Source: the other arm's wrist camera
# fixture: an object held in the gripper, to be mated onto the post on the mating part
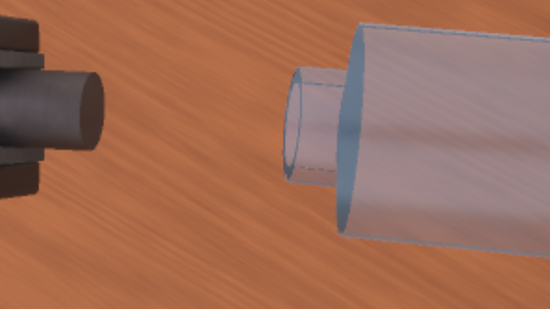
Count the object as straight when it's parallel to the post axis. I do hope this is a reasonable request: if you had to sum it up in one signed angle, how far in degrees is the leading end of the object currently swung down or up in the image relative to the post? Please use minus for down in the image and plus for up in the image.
+2°
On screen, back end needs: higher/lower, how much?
Higher, 2°
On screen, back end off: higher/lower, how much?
Lower, 2°
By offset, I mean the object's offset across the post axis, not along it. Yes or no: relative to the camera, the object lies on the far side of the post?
Yes
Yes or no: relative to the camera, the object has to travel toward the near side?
Yes
